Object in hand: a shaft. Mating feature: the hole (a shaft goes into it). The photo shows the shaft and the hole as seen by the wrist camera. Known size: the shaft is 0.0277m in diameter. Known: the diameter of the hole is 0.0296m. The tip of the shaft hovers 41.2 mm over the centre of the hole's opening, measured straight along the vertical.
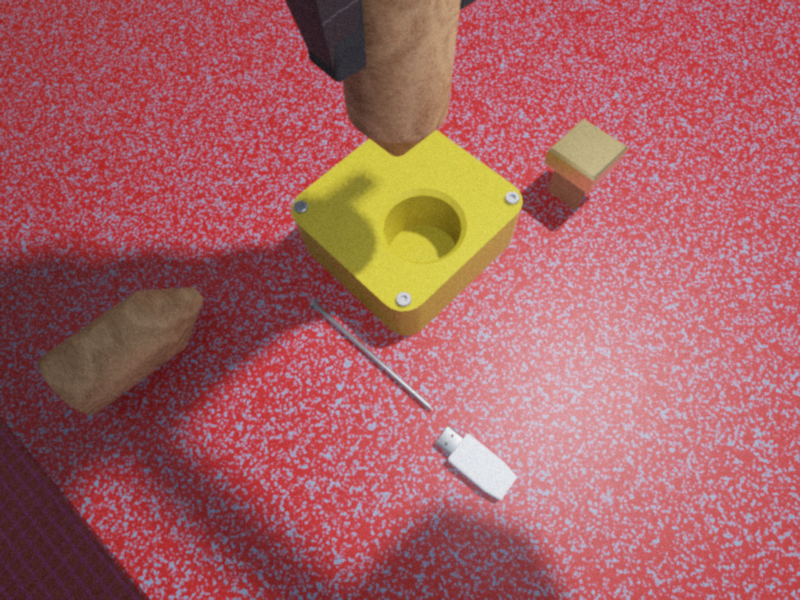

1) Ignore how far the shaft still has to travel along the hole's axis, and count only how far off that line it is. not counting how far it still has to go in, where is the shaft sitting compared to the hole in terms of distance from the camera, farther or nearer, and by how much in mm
farther, 1 mm
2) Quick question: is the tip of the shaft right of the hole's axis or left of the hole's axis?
Left
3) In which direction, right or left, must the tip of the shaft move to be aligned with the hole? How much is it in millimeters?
Right, 7 mm
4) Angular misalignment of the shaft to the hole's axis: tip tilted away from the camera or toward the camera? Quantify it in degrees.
Toward, 3°
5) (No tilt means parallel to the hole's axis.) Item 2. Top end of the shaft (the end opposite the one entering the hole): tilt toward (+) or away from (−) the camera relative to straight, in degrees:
-3°
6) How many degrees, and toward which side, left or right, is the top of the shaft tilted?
3 degrees, right
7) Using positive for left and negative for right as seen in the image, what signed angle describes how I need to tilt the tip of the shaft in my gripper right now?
-3°
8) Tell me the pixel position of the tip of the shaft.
[397, 149]
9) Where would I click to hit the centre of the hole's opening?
[422, 224]
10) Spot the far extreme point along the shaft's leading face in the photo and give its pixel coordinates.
[397, 141]
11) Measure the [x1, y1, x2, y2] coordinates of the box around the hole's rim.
[383, 192, 461, 259]
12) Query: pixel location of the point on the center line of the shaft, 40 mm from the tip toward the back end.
[396, 21]
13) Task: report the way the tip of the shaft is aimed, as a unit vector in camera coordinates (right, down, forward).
[0.00, 0.45, 0.89]
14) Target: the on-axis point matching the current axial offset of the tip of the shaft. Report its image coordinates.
[420, 149]
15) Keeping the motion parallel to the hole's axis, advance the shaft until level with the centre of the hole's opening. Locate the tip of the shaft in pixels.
[403, 224]
